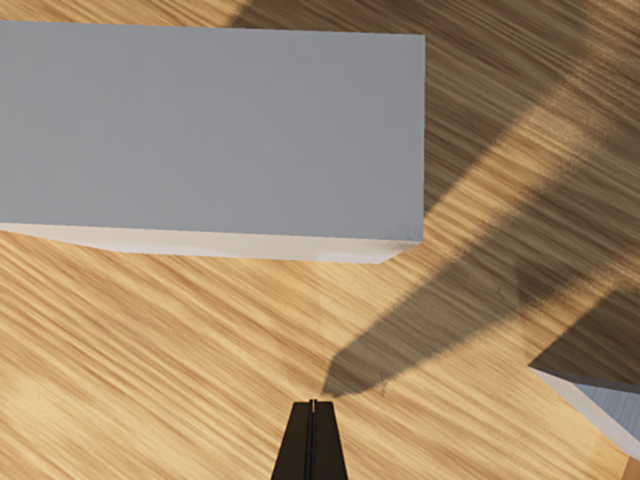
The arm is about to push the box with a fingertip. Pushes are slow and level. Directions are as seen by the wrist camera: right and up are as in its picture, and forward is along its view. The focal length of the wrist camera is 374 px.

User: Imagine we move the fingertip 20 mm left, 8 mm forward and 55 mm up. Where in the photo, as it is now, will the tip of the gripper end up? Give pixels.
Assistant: (248, 216)

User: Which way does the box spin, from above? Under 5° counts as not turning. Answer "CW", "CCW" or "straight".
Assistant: straight
